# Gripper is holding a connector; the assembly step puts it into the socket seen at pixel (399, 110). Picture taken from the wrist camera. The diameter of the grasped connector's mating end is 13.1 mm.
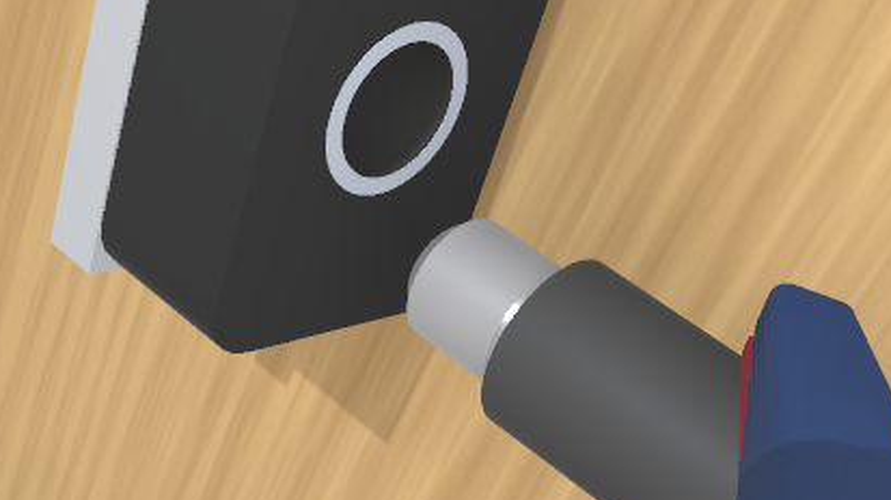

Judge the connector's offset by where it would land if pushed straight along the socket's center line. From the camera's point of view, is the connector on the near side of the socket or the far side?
The far side.

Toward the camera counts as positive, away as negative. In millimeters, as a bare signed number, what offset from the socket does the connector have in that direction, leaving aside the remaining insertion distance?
-11.4

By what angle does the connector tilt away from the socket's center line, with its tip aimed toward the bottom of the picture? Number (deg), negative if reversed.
1

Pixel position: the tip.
[442, 267]

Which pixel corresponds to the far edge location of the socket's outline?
[432, 138]

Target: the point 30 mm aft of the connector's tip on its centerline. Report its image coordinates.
[680, 437]

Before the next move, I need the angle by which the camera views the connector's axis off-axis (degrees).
59°

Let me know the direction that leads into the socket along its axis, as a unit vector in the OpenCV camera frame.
[-0.75, -0.55, 0.36]

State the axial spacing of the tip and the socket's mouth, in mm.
6.2 mm

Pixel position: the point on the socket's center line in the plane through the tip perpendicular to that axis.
[447, 144]

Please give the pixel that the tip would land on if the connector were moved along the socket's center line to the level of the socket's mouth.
[397, 235]

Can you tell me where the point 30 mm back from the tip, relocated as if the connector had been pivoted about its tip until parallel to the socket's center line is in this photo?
[679, 440]
